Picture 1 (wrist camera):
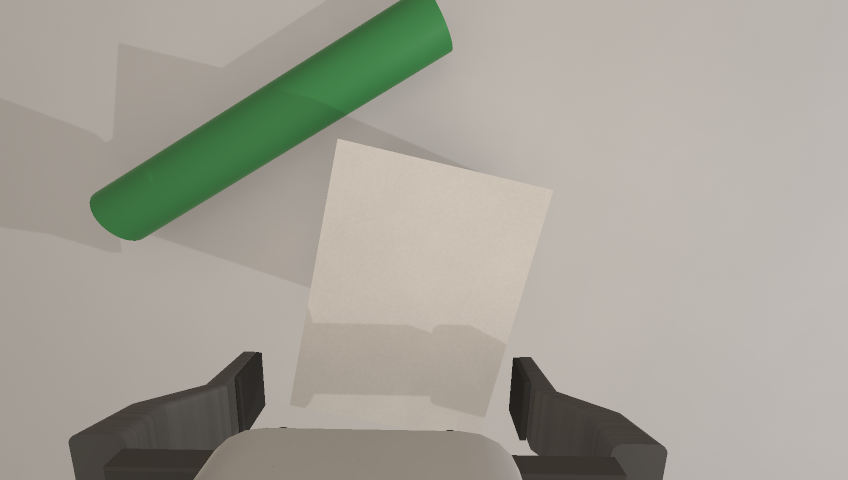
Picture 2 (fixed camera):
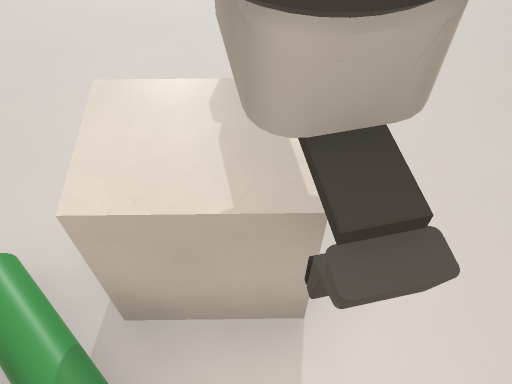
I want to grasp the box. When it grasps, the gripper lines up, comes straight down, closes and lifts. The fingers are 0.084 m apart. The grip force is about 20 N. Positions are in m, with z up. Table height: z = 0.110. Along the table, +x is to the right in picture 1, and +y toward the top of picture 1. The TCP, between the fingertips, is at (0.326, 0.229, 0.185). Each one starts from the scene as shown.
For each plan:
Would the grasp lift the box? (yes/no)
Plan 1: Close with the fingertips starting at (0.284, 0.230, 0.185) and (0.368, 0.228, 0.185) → yes
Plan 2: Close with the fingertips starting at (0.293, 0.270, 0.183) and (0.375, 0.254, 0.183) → yes
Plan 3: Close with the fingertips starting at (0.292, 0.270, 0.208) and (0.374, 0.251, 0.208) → no
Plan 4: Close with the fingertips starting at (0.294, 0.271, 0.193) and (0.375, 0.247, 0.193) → yes
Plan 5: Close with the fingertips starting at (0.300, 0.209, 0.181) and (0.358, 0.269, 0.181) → no
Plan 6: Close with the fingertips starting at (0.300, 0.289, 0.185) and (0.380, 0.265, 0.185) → yes
